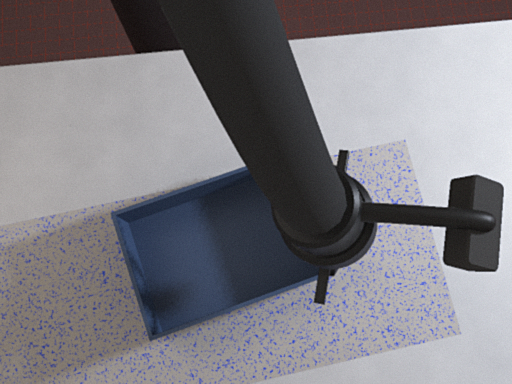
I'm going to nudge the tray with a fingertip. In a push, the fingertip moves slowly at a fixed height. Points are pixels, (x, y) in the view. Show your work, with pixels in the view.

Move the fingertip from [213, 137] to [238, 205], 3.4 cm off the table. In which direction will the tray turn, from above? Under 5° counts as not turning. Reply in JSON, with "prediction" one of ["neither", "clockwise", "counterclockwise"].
Center of mass: [224, 246]
Looking along the push, its line passes 2.8 cm left of the center of mass.
Pushing on the left turns it clockwise.
Answer: {"prediction": "clockwise"}
